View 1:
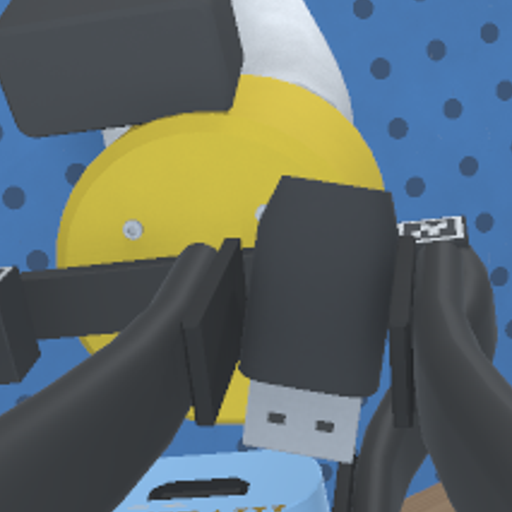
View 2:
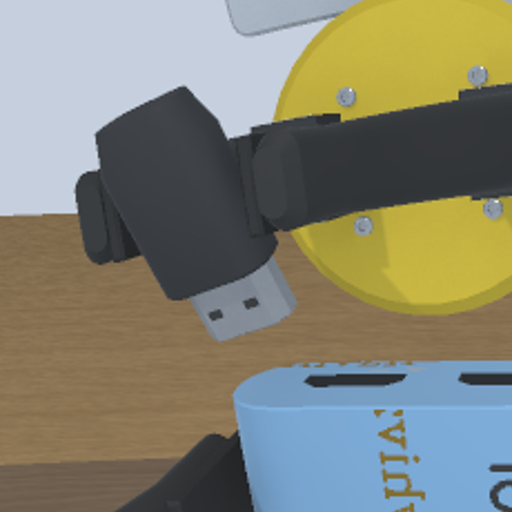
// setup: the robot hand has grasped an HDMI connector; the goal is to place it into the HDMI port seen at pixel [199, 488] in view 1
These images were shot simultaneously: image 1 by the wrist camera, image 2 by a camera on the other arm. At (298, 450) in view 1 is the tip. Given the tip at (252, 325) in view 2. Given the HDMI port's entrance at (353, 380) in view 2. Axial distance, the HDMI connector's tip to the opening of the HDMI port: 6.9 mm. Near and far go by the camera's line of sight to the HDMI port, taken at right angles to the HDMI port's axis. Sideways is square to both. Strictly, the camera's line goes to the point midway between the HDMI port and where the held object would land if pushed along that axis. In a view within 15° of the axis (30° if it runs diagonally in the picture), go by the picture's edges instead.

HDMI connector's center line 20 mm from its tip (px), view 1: (319, 297)
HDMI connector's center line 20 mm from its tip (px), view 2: (186, 204)
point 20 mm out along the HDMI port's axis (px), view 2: (338, 233)
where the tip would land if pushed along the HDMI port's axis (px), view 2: (259, 372)
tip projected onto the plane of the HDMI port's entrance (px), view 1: (308, 495)
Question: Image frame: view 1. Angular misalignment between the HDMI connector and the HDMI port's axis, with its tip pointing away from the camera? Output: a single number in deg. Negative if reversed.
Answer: -11
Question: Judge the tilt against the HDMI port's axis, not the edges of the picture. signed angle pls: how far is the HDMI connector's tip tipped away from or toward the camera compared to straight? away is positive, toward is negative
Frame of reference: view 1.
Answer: -11°
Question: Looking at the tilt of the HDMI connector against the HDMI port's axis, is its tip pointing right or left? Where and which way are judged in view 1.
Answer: left
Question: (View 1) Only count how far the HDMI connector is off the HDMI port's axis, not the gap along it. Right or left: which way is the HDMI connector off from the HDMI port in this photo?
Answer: It's off to the right.
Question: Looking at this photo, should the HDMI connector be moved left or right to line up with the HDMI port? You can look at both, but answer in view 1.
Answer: It should be moved left.
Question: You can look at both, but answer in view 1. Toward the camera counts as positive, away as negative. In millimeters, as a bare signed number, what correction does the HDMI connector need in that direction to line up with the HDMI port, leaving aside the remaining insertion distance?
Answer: -8
